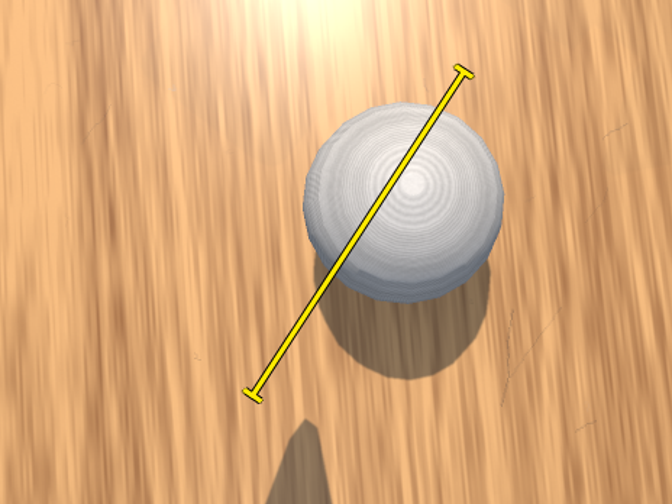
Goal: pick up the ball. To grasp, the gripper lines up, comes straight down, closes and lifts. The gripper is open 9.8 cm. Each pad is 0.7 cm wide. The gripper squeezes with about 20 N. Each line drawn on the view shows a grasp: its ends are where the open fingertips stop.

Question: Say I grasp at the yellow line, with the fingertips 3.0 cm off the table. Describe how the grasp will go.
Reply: It's held firmly, and lifts cleanly.
